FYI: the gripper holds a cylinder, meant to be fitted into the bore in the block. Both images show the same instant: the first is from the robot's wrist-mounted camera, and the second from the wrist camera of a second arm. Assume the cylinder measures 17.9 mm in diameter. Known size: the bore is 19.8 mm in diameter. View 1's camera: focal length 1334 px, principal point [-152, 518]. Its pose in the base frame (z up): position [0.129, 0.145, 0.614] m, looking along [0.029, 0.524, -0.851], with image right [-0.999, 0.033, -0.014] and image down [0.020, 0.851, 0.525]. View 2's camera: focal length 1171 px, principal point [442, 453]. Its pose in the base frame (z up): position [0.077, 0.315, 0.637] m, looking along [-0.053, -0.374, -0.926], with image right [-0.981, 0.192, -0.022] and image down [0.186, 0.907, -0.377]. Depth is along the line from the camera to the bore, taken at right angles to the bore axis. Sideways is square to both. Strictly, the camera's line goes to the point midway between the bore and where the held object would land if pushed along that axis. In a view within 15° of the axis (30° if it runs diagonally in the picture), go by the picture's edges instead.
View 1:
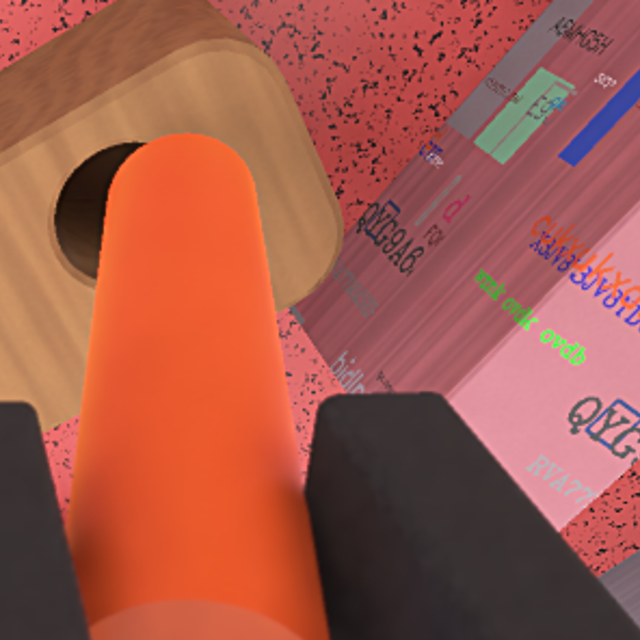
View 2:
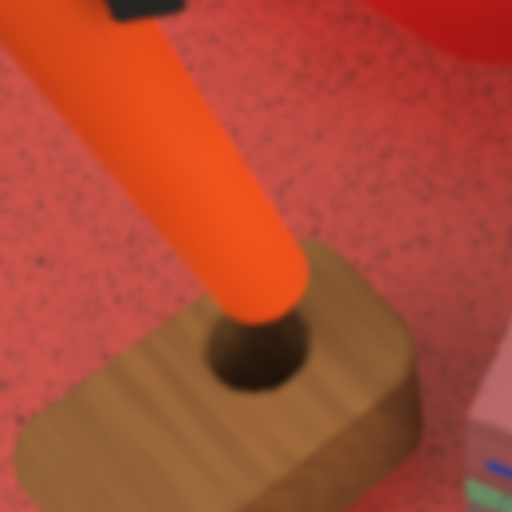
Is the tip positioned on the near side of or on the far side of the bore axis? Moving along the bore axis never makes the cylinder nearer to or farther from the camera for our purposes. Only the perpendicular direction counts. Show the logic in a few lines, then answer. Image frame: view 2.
View 2: tip at [260, 278], bore at [256, 343]
View 1: tip at [180, 205], bore at [129, 217]
Let g be the gap along the axis, d the offset away from view 2's camera, and s the offset to the right in view 2
s ≈ 4.6 mm
In view 2 it looks 10.9 mm out along the axis: 0.49 g + 0.87 d - 0.02 s = 10.9
In view 1 it looks 1.7 mm out along the axis: 0.37 g - 0.87 d + 0.32 s = 1.7
Solving: g = 13.0 mm, d = 5.3 mm
=> Far side

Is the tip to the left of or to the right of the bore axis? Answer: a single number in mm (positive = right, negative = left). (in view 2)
4.6
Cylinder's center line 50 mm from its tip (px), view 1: [183, 379]
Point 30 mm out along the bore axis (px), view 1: [171, 303]
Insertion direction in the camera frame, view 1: [0.01, -0.52, 0.85]
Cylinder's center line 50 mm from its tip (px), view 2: [138, 112]
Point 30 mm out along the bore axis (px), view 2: [226, 260]
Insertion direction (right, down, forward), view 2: [0.02, 0.38, 0.93]
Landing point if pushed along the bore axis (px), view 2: [272, 313]
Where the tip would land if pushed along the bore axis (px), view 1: [161, 173]

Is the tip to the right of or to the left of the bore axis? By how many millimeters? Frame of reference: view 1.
Right, 6.3 mm

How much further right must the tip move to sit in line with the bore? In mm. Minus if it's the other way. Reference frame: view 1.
-6.3
